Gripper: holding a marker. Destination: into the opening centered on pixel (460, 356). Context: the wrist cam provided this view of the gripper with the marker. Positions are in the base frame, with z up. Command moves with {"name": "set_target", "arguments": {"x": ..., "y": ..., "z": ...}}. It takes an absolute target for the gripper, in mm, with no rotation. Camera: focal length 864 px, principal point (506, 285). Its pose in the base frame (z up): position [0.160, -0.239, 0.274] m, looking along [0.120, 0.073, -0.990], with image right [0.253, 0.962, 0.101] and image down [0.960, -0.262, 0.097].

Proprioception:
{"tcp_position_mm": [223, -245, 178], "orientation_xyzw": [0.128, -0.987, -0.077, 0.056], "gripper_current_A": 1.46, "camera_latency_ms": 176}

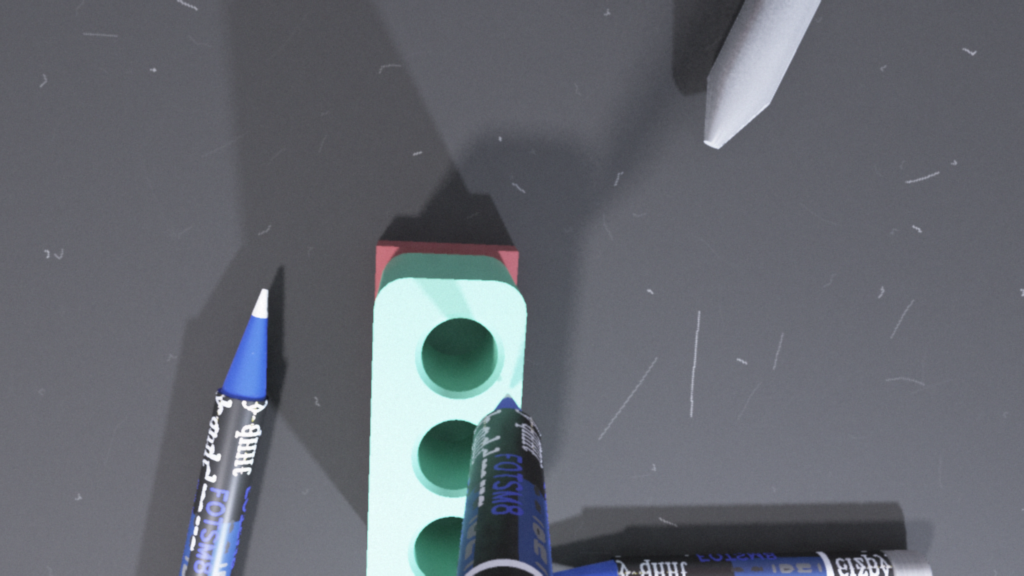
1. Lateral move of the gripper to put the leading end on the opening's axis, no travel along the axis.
{"name": "set_target", "arguments": {"x": 210, "y": -255, "z": 179}}
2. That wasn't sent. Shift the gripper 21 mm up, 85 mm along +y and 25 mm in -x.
{"name": "set_target", "arguments": {"x": 198, "y": -160, "z": 199}}
